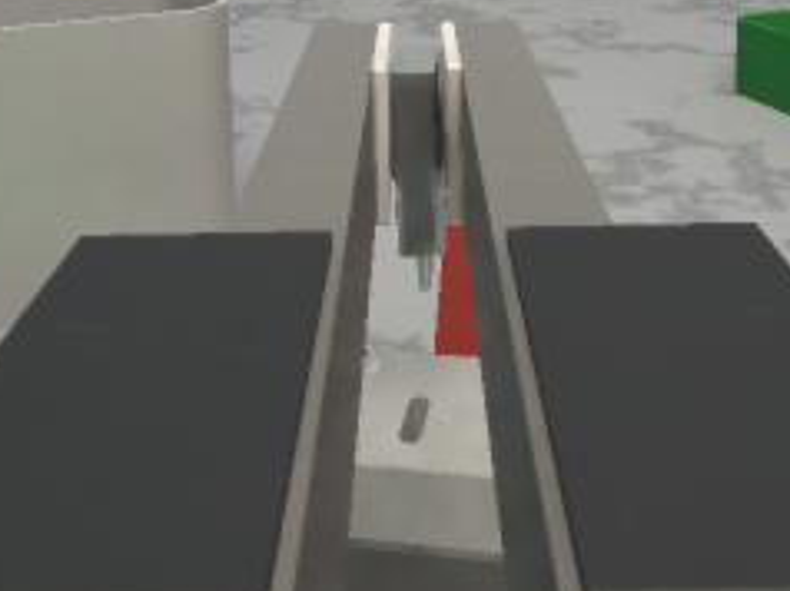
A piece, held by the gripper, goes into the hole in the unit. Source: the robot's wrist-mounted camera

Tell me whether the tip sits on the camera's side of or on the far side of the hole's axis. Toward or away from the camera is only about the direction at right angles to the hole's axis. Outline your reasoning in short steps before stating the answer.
Tip at (426, 276), hole at (414, 419)
Gap along the axis ≈ 17.7 mm
Pushed straight in, it lands at (427, 377)
Its miss has a component of 41.0 px away from the camera
Scale that way ≈ 3.72 px/mm
Offset = 41.0 / 3.72 = 11.0 mm
=> Far side
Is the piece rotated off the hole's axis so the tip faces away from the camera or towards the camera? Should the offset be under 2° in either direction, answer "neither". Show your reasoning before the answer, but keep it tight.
Tip at (426, 276)
30 mm back along its center line: (416, 100)
If it were straight, that would be at (423, 98)
The difference has a component of 1.4 px towards the camera
At about 1.88 px/mm, that's 1.4 / 1.88 = 0.7 mm
Its back end leans asin(0.7 / 30) = 1° that way, so its tip points away from the camera
=> neither
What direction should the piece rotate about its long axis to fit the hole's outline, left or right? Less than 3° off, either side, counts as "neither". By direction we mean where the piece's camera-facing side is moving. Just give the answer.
Left
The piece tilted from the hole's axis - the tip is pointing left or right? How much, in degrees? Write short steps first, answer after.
Tip at (426, 276)
30 mm back along its center line: (416, 100)
If it were straight, that would be at (423, 98)
The difference has a component of 6.4 px left
At about 6.29 px/mm, that's 6.4 / 6.29 = 1.0 mm
Its back end leans asin(1.0 / 30) = 2° that way, so its tip points right
=> Right, 2°
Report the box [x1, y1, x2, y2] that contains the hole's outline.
[398, 396, 430, 443]
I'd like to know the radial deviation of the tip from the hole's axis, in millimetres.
11.2 mm
